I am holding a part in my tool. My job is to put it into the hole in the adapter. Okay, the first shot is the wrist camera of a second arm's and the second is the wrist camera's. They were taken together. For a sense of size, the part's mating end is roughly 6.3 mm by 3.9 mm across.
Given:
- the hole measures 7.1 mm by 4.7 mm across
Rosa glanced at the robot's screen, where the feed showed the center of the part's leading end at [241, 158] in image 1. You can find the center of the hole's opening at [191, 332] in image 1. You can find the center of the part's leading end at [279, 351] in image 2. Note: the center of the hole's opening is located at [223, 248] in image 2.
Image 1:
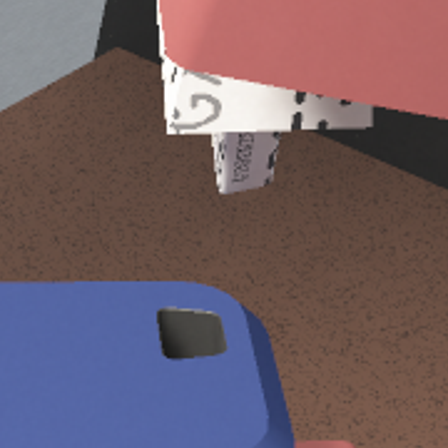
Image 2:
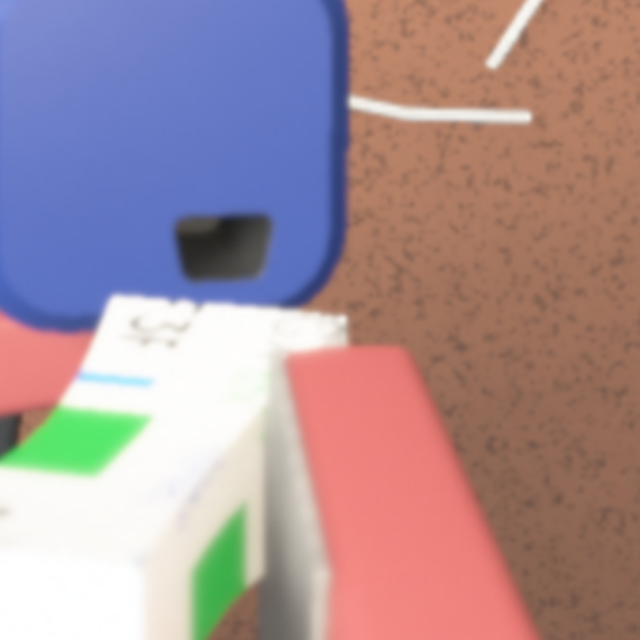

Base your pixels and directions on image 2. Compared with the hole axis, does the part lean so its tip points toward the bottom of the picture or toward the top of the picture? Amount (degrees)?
down, 1°
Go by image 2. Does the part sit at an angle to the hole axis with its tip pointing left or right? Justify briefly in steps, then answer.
Tip at [279, 351]
30 mm back along its center line: [149, 498]
If it were straight, that would be at [429, 521]
The difference has a component of 261.6 px left
At about 18.22 px/mm, that's 261.6 / 18.22 = 14.4 mm
Its tail end leans asin(14.4 / 30) = 29° that way, so its tip points right
Answer: right
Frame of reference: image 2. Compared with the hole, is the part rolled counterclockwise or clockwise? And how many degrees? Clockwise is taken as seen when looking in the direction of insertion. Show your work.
Across its tip, its midline runs from [233, 347] to [326, 355]
Matched to the hole, that would run from [233, 347] to [326, 355]
So it's rolled about 0°
Answer: 0°
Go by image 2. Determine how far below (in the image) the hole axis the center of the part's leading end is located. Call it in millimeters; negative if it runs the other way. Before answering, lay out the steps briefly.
Tip at [279, 351], hole at [223, 248]
Gap along the axis ≈ 14.8 mm
Pushed straight in, it lands at [223, 288]
Its miss has a component of 40.3 px toward the bottom of the picture
Scale that way ≈ 13.81 px/mm
Offset = 40.3 / 13.81 = 2.9 mm
Answer: 2.9
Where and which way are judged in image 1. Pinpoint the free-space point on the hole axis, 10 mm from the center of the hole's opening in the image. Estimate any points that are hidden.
[197, 217]
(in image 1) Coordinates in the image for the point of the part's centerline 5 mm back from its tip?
[247, 117]
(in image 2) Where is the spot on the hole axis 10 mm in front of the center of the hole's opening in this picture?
[260, 287]
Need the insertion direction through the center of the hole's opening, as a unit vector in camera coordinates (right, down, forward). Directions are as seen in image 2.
[-0.12, -0.16, 0.98]
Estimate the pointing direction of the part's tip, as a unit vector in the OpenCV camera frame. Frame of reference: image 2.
[0.37, -0.14, 0.92]
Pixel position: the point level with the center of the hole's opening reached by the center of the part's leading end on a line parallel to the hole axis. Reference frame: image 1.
[230, 332]
